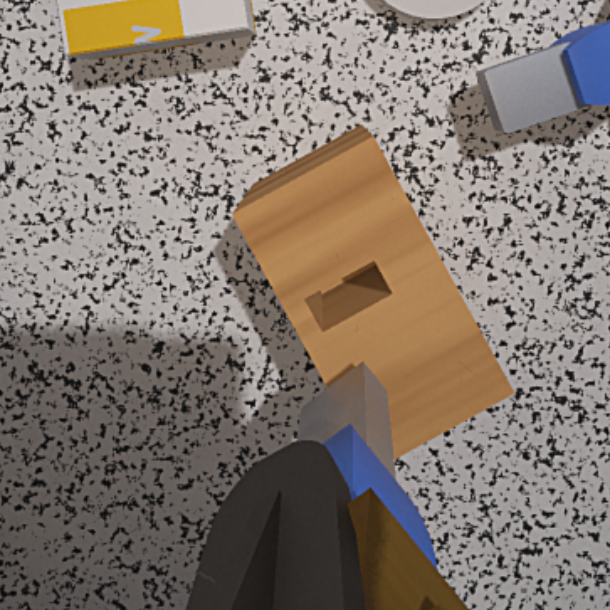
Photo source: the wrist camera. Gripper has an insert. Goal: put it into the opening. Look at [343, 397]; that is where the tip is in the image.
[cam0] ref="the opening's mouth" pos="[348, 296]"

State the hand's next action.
Swing the insert's back end 4° right, pivoting on its tip. Turn it 10° clockwise, as seen from its back end. Move the insert 3.2 mm right and 19.3 mm towards the camera. Then slide it straight in.
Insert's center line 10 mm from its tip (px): [342, 431]
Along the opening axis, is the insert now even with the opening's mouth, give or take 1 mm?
No
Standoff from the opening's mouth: 5.2 mm
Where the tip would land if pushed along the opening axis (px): [342, 382]
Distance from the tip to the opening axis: 19.5 mm
